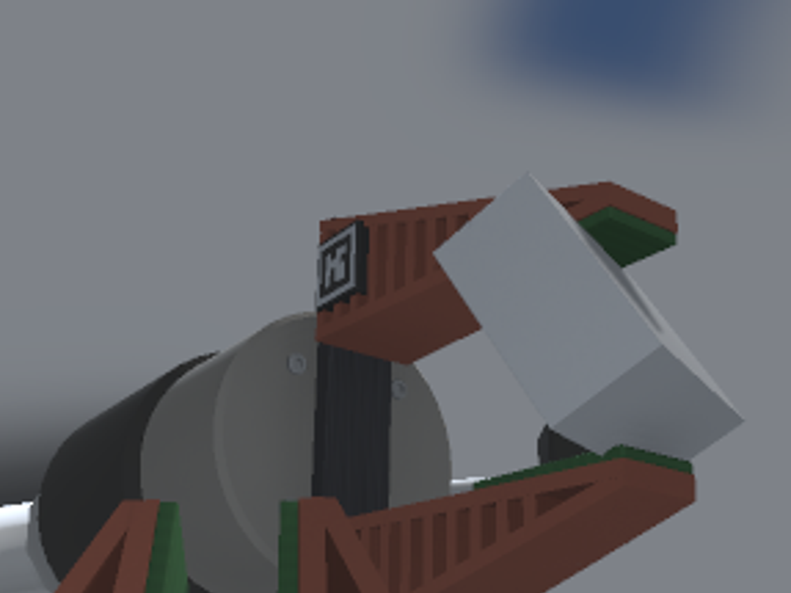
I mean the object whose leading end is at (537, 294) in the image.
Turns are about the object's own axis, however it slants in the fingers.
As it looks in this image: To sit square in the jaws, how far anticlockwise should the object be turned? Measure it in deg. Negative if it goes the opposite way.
-30
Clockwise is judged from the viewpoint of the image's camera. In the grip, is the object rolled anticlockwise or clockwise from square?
Anticlockwise
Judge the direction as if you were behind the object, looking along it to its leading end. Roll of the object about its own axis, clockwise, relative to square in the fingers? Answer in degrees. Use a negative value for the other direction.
30
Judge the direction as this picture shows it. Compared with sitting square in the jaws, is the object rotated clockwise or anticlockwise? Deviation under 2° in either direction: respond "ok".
Anticlockwise
